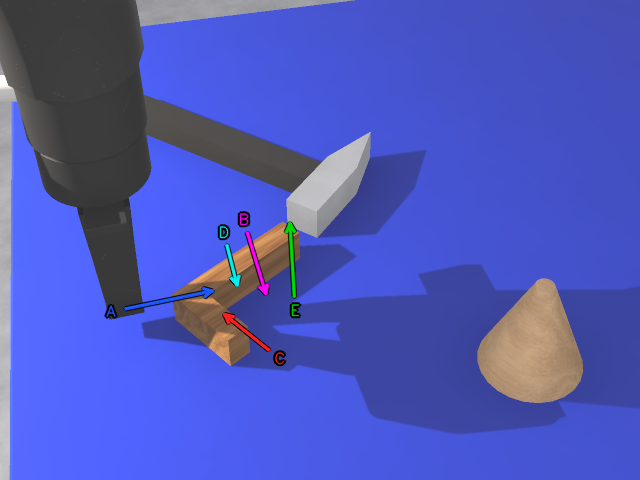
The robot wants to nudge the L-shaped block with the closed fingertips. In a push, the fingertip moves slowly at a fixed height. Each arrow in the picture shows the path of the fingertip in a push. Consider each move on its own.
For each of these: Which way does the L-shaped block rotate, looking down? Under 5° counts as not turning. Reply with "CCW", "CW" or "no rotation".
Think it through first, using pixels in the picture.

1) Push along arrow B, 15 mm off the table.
Center of mass: (233, 290)
Path: (247, 232) to (265, 293)
Looking along the push, its line passes 20 mm left of the center of mass.
Pushing on the left turns it clockwise.
Answer: CW

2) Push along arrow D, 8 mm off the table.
Center of mass: (233, 290)
Path: (227, 245) to (237, 284)
Looking along the push, its line passes 4 mm left of the center of mass.
The fingertip meets that side 31° from head-on, so it slides along it, and the force ends up left of the center of mass.
That turns it clockwise.
Answer: CW
